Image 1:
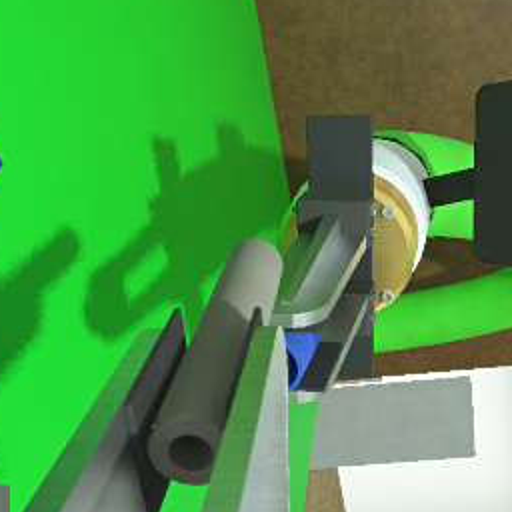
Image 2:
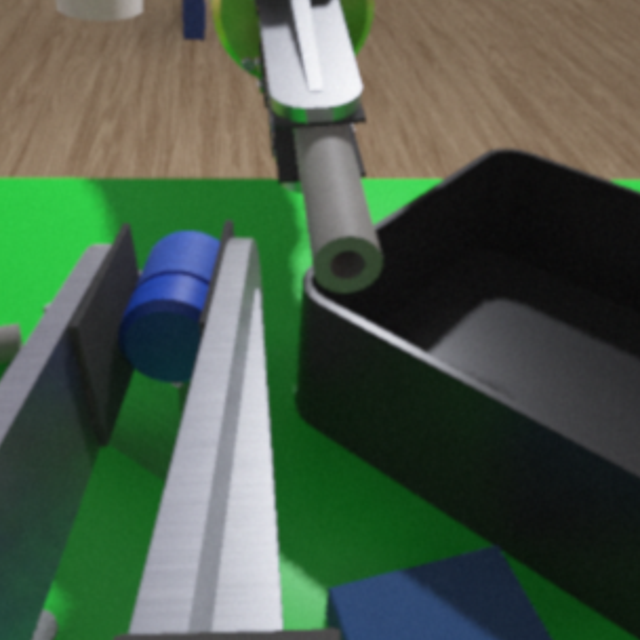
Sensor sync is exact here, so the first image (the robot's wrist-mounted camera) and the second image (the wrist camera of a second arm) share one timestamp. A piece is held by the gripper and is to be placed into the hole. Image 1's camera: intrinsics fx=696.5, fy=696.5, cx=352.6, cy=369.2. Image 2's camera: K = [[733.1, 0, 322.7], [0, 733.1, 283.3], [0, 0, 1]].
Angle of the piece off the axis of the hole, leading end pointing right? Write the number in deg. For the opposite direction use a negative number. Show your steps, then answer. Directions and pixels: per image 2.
Leading end at (347, 265)
50 mm back along its center line: (322, 140)
If it were straight, that would be at (340, 166)
The difference has a component of 22.1 px left
At about 4.12 px/mm, that's 22.1 / 4.12 = 5.4 mm
Its back end leans asin(5.4 / 50) = 6° that way, so its leading end points right
=> 6

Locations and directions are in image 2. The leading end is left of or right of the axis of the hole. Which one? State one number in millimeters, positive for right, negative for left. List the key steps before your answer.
Leading end at (347, 265), hole at (191, 271)
Gap along the axis ≈ 2.8 mm
Pushed straight in, it lands at (347, 272)
Its miss has a component of 155.2 px right
Scale that way ≈ 5.48 px/mm
Offset = 155.2 / 5.48 = 28.3 mm
=> 28.3

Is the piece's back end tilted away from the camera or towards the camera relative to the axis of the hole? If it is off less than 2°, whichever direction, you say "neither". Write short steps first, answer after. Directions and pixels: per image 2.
Leading end at (347, 265)
50 mm back along its center line: (322, 140)
If it were straight, that would be at (340, 166)
The difference has a component of 23.8 px towards the camera
At about 3.93 px/mm, that's 23.8 / 3.93 = 6.1 mm
Its back end leans asin(6.1 / 50) = 7° that way, so its leading end points away from the camera
=> towards
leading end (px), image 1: (255, 264)
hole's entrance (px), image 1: (272, 367)
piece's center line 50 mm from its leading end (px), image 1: (218, 371)
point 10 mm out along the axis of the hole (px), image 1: (261, 384)
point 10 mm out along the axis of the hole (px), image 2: (199, 245)
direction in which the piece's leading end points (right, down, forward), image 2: [0.09, 0.62, -0.78]
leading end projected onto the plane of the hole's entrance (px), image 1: (258, 261)

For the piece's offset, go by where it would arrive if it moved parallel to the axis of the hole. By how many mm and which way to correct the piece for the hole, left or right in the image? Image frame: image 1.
1.9 mm right
